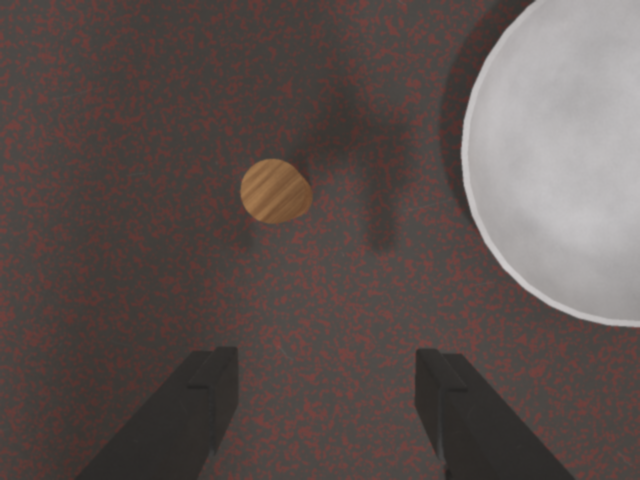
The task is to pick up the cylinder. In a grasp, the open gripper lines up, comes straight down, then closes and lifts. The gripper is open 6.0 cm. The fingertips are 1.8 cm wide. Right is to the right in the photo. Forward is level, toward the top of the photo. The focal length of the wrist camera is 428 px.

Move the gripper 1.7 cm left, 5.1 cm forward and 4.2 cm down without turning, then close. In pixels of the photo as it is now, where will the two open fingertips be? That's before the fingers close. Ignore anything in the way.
(216, 221) and (356, 222)

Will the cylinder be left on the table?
No.

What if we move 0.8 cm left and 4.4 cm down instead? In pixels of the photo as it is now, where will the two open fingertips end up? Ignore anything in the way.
(241, 335) and (376, 336)

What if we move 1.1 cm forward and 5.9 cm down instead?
(264, 305) and (390, 306)
